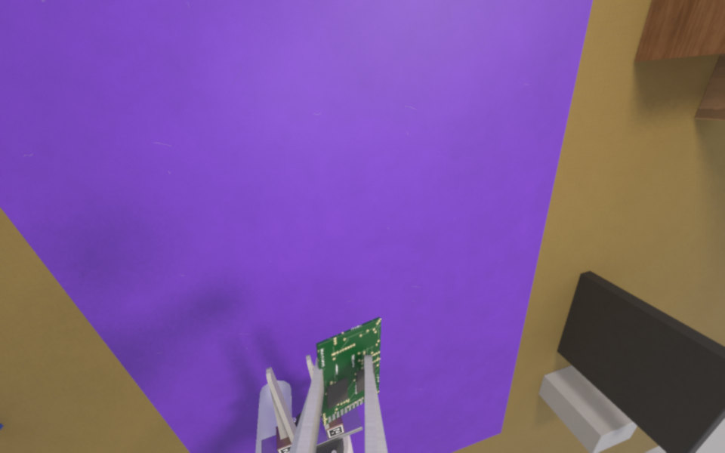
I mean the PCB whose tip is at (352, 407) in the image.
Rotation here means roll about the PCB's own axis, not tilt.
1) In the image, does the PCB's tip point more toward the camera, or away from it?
away
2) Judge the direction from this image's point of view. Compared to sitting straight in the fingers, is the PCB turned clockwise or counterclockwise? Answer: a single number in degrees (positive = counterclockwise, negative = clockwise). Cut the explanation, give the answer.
31.8
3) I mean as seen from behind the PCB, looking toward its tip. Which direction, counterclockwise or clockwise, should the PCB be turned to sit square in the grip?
clockwise
